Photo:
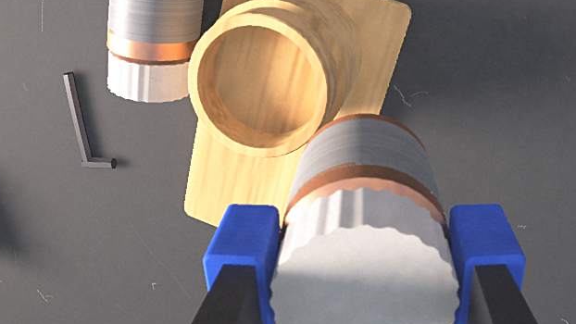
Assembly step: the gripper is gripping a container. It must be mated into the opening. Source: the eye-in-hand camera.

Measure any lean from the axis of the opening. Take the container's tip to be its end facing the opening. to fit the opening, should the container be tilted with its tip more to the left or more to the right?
right
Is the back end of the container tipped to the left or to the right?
right
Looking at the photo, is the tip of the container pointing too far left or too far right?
It's pointing too far left.
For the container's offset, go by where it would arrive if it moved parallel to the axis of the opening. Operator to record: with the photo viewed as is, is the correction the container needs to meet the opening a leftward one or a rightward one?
Leftward
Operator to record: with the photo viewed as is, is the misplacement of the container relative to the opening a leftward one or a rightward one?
Rightward
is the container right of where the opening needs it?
yes
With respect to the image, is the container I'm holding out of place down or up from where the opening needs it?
down
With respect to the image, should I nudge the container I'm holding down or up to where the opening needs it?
up
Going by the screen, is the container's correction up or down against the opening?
The correction is up on the screen.
